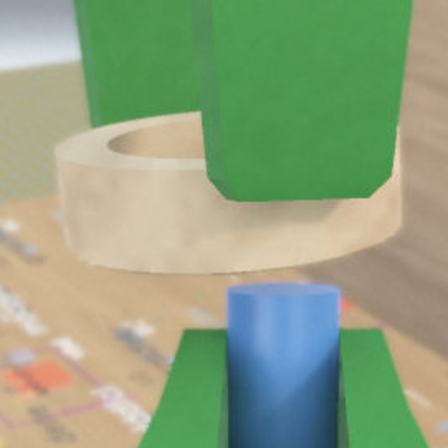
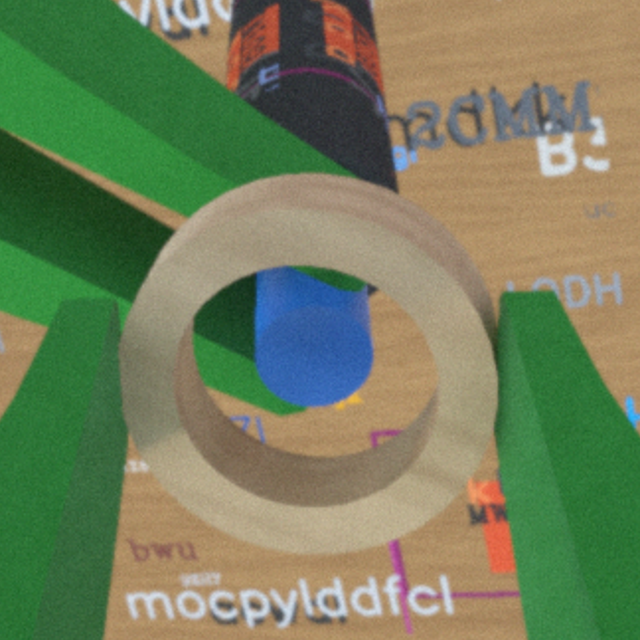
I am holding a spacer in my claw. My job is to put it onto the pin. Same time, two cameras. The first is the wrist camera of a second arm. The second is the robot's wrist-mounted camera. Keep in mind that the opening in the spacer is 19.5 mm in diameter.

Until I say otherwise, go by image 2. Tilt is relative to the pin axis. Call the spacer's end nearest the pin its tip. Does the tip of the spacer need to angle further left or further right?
Further left
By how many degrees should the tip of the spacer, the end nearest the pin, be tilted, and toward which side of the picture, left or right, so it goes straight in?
7° to the left
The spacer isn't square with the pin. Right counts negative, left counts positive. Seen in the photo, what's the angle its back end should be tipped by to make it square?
-7°
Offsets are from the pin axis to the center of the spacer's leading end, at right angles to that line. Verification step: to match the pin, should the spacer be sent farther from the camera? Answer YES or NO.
YES
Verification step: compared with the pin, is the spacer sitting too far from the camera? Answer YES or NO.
NO
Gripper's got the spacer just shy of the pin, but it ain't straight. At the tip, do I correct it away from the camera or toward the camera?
Toward
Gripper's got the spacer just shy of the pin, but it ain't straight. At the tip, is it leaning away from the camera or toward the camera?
Away
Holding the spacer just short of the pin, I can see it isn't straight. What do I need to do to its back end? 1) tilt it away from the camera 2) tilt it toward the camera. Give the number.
1
